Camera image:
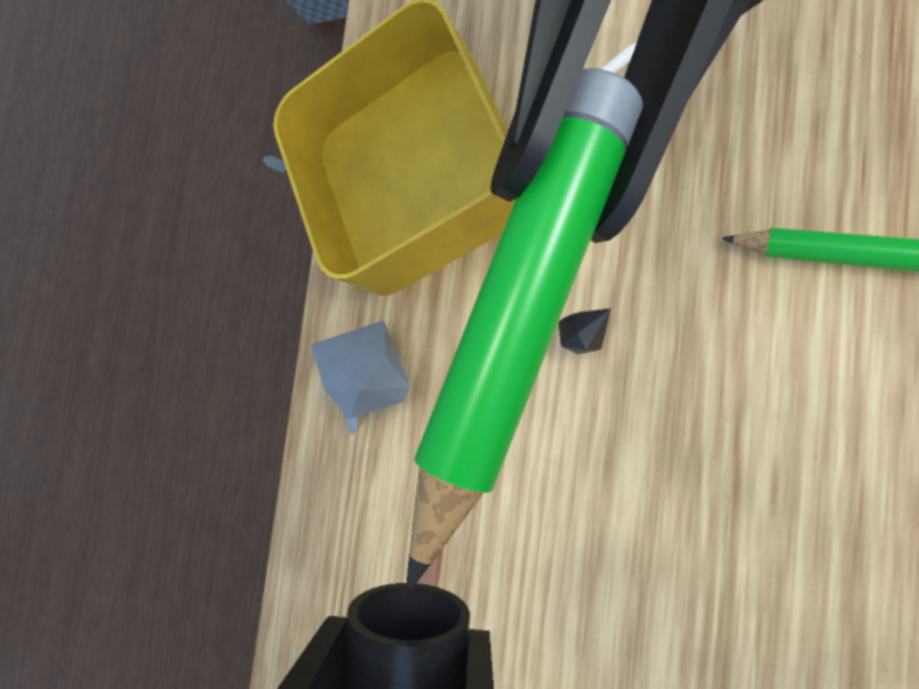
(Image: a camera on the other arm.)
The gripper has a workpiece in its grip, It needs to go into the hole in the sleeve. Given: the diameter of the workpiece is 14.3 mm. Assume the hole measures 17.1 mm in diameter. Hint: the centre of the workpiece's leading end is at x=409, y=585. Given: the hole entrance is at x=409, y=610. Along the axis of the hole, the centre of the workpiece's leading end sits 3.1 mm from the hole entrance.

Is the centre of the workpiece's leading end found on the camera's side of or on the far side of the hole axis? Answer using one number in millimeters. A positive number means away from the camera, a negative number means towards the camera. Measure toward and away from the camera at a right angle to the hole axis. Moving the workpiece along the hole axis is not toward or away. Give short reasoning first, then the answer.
Leading end at x=409, y=585, hole at x=409, y=610
Gap along the axis ≈ 3.1 mm
Pushed straight in, it lands at x=408, y=603
Its miss has a component of 7.5 px away from the camera
Scale that way ≈ 3.05 px/mm
Offset = 7.5 / 3.05 = 2.5 mm
Answer: 2.5
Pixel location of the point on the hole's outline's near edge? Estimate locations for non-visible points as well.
x=407, y=640
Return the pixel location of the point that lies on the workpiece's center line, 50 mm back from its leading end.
x=517, y=309
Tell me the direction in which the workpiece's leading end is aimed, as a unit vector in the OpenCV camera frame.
[-0.36, 0.93, 0.00]
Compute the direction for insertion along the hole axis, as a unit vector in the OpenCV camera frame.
[-0.07, 1.00, 0.02]
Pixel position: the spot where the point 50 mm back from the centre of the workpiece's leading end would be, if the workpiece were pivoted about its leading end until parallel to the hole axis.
x=431, y=289
